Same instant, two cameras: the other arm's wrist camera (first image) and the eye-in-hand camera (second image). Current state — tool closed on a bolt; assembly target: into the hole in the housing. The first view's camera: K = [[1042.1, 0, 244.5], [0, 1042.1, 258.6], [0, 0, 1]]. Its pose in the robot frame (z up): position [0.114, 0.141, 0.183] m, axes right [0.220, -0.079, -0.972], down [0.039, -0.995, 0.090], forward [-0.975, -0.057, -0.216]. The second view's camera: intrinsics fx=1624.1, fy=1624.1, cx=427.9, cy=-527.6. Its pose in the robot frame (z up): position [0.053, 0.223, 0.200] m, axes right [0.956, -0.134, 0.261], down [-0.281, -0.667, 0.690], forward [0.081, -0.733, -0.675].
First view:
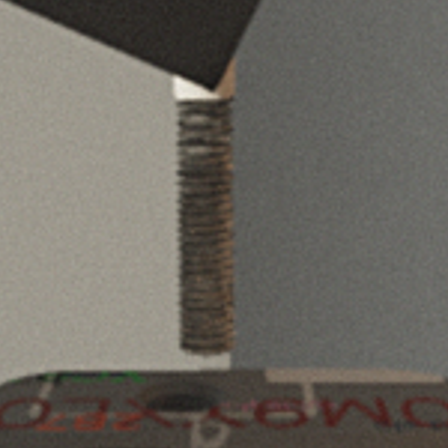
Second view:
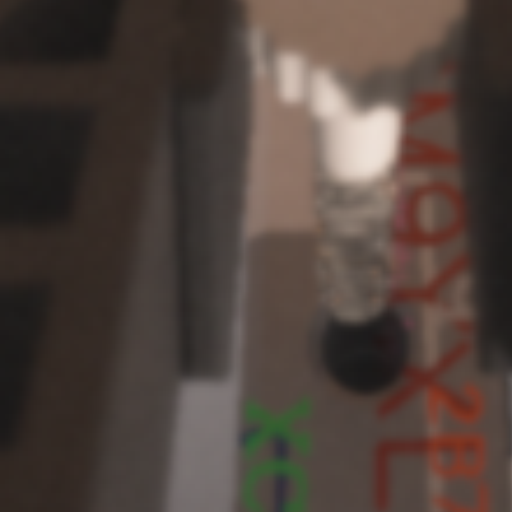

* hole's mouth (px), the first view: [181, 396]
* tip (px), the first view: [206, 348]
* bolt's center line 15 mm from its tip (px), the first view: [204, 129]
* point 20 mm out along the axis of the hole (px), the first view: [176, 103]
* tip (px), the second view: [355, 283]
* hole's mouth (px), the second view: [365, 341]
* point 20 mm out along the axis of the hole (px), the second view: [367, 179]
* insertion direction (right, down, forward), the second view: [-0.03, 0.73, 0.68]
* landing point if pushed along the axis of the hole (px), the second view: [355, 306]
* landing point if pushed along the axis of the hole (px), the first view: [207, 393]

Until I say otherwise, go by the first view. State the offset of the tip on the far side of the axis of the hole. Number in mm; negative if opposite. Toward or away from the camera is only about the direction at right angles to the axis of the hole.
+0.5

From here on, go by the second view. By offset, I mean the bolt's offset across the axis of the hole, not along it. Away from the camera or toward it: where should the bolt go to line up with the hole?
Toward it

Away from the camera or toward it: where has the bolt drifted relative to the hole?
Away from it
